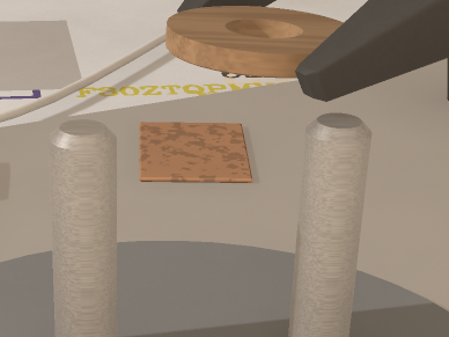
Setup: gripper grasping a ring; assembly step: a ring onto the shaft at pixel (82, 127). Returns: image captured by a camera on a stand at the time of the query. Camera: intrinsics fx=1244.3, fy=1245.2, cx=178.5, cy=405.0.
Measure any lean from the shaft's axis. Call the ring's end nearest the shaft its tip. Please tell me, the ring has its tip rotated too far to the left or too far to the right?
Too far to the left.

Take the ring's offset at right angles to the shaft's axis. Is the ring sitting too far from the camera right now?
Yes

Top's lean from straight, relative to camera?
3° away from the camera.

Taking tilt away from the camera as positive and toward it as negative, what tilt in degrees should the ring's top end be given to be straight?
-3°

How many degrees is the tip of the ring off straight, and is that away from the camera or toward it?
3°, toward the camera

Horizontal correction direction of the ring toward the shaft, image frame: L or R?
L

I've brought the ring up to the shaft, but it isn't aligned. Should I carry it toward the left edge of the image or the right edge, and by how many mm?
The left edge, 33 mm
